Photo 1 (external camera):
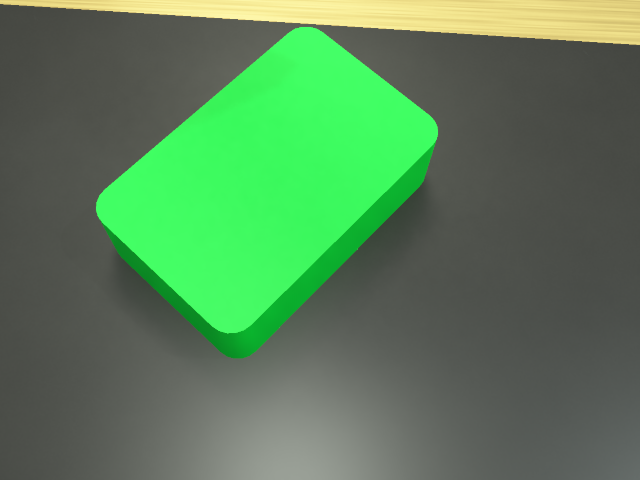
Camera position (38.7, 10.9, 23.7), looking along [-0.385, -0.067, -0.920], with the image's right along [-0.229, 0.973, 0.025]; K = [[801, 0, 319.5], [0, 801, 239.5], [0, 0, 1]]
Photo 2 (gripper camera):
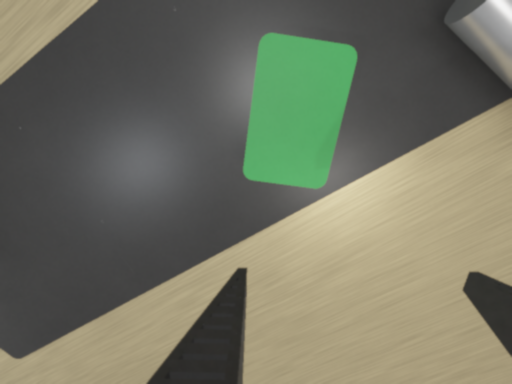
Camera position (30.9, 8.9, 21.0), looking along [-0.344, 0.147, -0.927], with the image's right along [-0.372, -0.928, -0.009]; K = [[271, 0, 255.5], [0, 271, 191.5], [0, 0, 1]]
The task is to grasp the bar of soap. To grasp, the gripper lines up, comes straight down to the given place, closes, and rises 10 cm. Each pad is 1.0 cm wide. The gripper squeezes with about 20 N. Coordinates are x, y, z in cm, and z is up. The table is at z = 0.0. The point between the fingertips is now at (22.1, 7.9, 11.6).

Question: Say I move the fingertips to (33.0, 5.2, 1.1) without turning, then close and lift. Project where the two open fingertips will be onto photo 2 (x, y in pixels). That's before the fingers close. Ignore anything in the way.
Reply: (227, 23) and (375, 25)

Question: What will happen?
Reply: A finger catches its edge, and pushes it aside.

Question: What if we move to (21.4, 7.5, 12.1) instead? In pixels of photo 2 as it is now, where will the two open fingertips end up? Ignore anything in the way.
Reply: (262, 295) and (487, 299)

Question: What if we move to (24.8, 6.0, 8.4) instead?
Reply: (265, 181) and (455, 184)

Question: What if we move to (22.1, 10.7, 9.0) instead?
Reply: (200, 260) and (376, 263)
